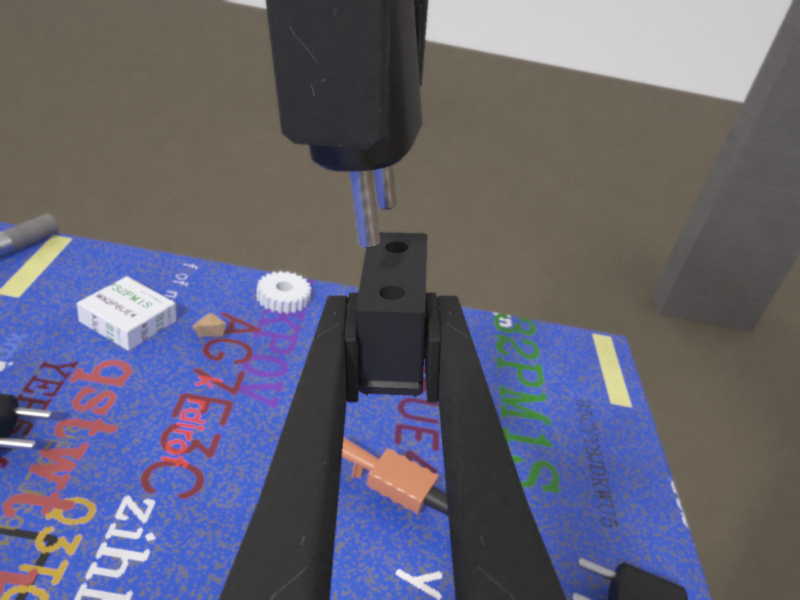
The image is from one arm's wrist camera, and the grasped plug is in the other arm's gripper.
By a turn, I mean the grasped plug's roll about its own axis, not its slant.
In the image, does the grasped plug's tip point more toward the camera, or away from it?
away
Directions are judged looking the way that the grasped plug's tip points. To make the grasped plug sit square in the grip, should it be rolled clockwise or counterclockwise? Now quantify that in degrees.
0 deg
